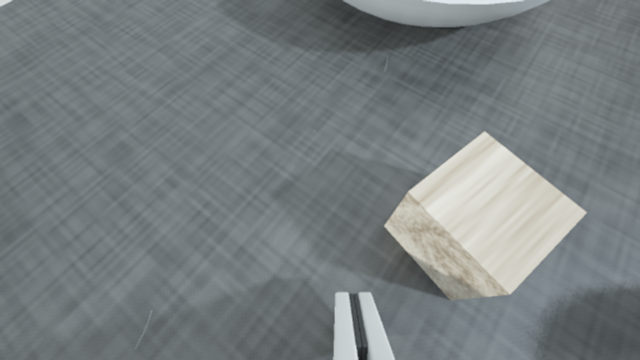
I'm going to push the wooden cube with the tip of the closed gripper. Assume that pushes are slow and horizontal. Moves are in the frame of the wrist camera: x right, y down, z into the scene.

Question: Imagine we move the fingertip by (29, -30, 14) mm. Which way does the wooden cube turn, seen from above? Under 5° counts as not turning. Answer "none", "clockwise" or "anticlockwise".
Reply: clockwise

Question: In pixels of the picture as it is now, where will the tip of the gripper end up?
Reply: (423, 224)

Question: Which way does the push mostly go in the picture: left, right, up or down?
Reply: up
